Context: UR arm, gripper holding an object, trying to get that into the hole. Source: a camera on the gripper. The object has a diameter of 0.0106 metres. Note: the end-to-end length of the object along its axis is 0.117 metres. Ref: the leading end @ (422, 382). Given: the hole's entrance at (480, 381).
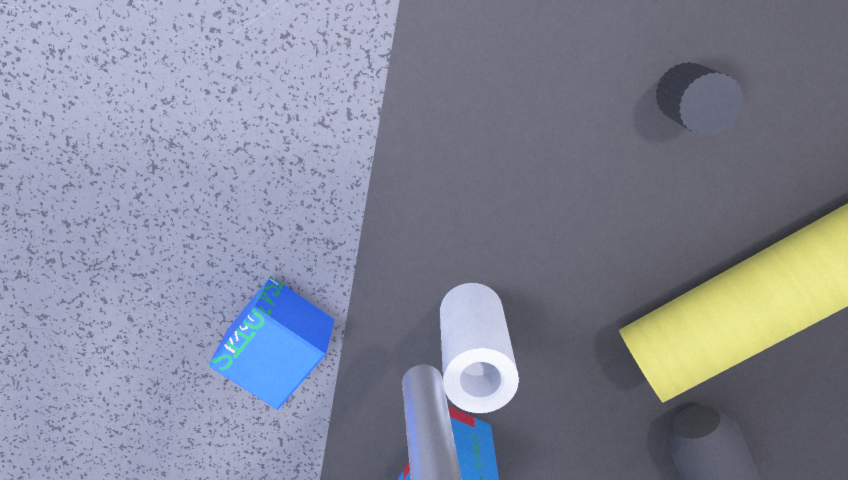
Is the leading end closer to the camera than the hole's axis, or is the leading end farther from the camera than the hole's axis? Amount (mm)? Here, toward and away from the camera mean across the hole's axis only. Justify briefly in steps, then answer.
Leading end at (422, 382), hole at (480, 381)
Gap along the axis ≈ 0.6 mm
Pushed straight in, it lands at (422, 381)
Its miss has a component of 3.8 px closer to the camera
Scale that way ≈ 3.29 px/mm
Offset = 3.8 / 3.29 = 1.2 mm
Answer: closer, 1.2 mm
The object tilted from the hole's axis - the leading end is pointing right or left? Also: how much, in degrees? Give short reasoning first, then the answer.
Leading end at (422, 382)
30 mm back along its center line: (433, 457)
If it were straight, that would be at (422, 458)
The difference has a component of 10.8 px right
At about 4.56 px/mm, that's 10.8 / 4.56 = 2.4 mm
Its rear end leans asin(2.4 / 30) = 5° that way, so its leading end points left
Answer: left, 5°
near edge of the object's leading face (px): (420, 364)
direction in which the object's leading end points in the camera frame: [-0.08, -0.35, 0.93]
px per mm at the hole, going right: 3.9
